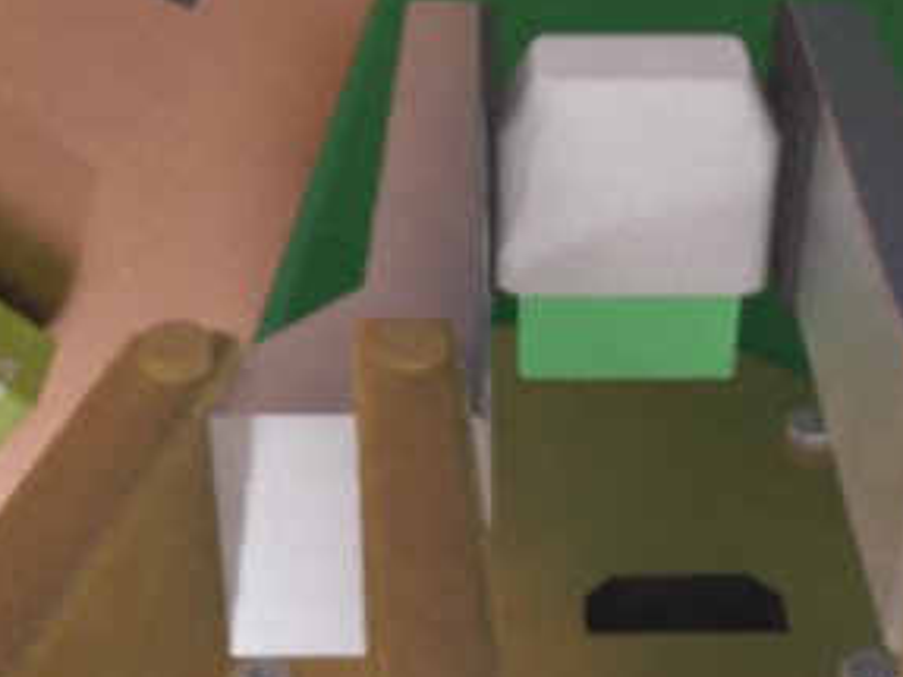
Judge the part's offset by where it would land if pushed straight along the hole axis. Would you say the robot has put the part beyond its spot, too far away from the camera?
Yes
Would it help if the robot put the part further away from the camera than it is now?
No
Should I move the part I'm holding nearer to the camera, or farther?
I should move it nearer.
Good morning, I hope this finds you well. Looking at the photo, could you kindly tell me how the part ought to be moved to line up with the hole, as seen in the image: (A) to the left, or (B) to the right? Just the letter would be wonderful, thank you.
B
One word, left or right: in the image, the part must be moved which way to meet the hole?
right
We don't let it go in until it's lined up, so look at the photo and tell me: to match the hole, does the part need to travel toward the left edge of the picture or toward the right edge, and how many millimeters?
Toward the right edge, 6.7 mm
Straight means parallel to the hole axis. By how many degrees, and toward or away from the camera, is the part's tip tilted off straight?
3 degrees, away from the camera.
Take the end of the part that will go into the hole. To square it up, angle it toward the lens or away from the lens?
Toward the lens
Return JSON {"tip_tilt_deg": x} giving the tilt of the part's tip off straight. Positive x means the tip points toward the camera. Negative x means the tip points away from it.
{"tip_tilt_deg": -3}
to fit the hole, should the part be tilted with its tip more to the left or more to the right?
right
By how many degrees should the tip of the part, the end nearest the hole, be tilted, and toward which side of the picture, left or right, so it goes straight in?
2° to the right
